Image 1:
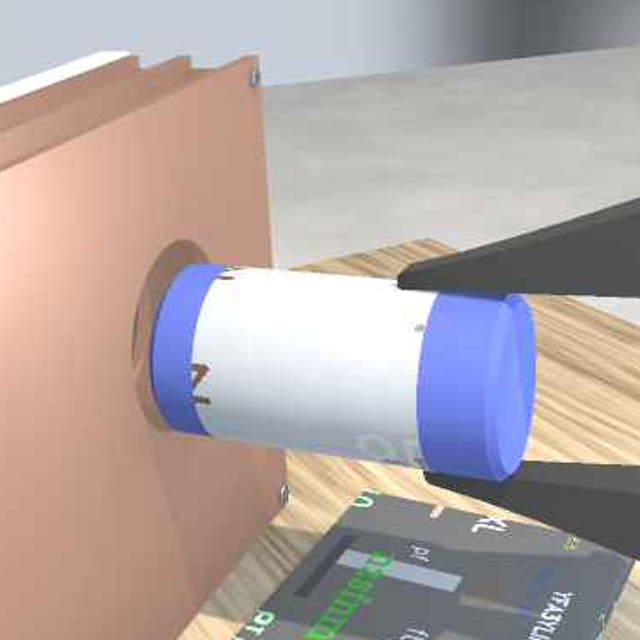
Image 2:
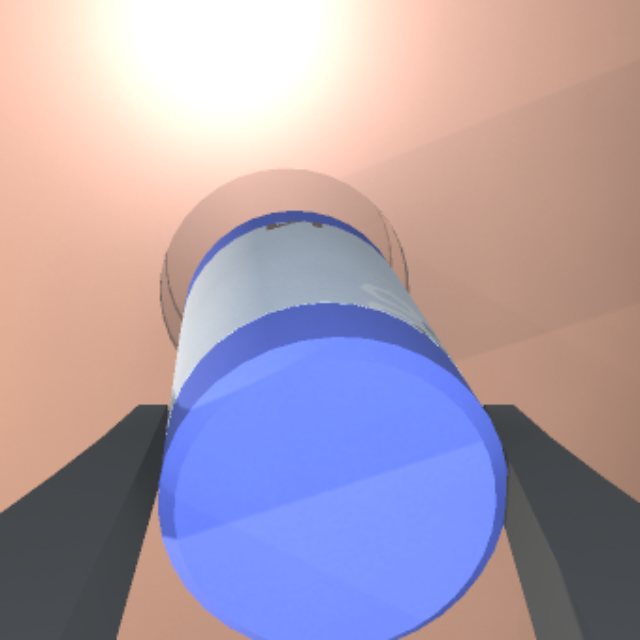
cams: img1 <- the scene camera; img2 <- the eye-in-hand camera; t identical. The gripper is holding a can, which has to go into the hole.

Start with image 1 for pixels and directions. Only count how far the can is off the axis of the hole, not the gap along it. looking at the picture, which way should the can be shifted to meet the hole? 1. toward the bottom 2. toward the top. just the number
2

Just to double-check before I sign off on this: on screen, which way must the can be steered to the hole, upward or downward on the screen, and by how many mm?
Upward, 3 mm

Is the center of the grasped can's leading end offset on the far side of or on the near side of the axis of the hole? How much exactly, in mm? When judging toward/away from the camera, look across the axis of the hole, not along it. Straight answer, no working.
3 mm to the near side

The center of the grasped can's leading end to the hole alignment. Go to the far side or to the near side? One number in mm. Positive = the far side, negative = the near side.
+3
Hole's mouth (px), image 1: (178, 335)
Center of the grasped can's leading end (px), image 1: (185, 346)
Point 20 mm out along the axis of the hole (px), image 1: (250, 343)
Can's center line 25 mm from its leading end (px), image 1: (277, 357)
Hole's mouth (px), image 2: (285, 294)
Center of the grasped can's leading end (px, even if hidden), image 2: (293, 316)
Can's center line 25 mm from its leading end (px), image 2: (302, 357)
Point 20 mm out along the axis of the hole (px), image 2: (291, 323)
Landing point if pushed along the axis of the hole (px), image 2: (292, 311)
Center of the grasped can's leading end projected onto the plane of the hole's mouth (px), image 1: (172, 344)

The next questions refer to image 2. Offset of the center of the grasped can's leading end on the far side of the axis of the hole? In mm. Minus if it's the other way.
+4
